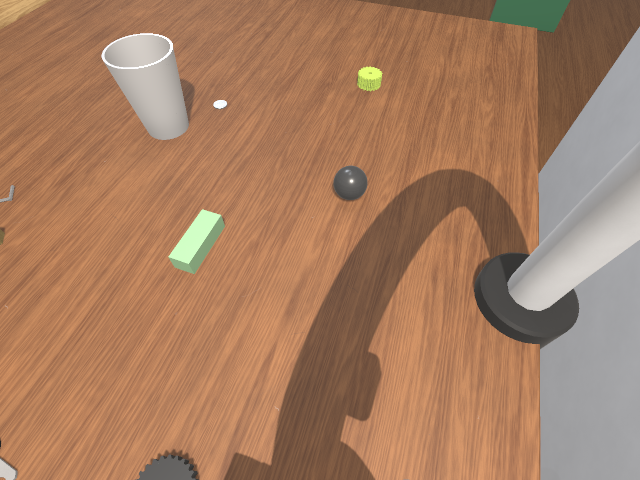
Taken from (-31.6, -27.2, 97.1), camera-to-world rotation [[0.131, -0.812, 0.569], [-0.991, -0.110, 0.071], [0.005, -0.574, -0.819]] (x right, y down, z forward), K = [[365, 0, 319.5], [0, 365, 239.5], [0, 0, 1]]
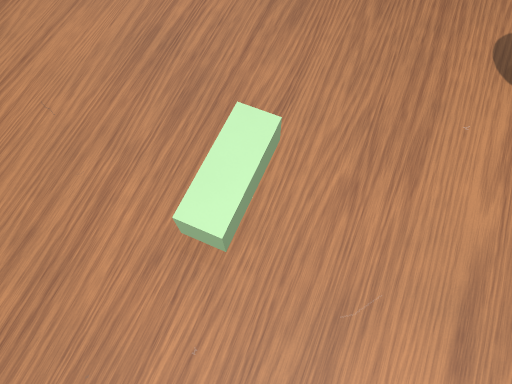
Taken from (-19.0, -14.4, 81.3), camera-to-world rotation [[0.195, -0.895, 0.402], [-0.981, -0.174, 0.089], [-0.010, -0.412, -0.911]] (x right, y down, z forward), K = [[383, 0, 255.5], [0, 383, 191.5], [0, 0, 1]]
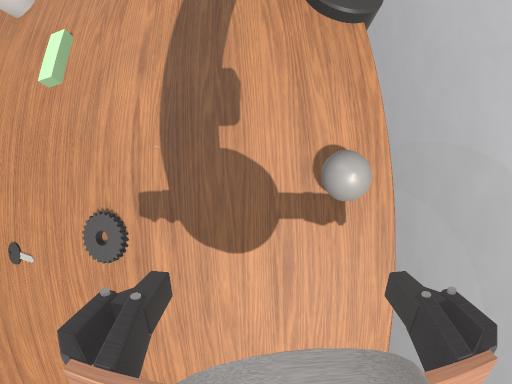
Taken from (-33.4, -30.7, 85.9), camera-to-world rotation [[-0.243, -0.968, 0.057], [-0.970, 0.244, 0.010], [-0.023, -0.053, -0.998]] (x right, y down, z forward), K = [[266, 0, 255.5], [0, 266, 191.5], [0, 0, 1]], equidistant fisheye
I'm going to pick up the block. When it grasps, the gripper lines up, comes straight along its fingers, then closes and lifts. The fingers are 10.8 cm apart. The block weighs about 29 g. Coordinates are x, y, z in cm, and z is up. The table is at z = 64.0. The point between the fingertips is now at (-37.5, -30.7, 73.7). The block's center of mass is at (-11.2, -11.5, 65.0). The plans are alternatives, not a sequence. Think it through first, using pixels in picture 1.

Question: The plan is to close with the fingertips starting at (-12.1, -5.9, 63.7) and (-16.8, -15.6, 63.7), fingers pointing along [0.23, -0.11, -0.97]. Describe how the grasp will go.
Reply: Open fingertips: (148, 248) and (223, 298)
Their height above the table: -0.3 cm
Way in: a finger hits the table at (224, 307).
Answer: A finger hits the table on the way in.

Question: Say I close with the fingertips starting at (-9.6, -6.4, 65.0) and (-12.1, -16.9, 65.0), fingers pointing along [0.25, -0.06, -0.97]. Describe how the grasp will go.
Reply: Open fingertips: (157, 224) and (245, 253)
Their height above the table: 1.0 cm
Way in: clear.
The fingers overlap it by 1.3 cm from their tips.
Width at the pads: 2.3 cm
Once gripped, the pads press on it head-on.
Weight: about 29 g
Center of mass: (198, 240)
The pads can hold that.
Answer: It's held firmly, and lifts cleanly.

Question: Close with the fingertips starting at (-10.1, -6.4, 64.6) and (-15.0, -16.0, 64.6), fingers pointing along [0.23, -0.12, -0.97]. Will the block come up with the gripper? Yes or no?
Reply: Open fingertips: (157, 229) and (230, 279)
Their height above the table: 0.6 cm
Way in: clear.
The fingers overlap it by 1.7 cm from their tips.
Width at the pads: 2.8 cm
Once gripped, the pads press on it head-on.
Weight: about 29 g
Center of mass: (198, 240)
The pads can hold that.
Answer: Yes
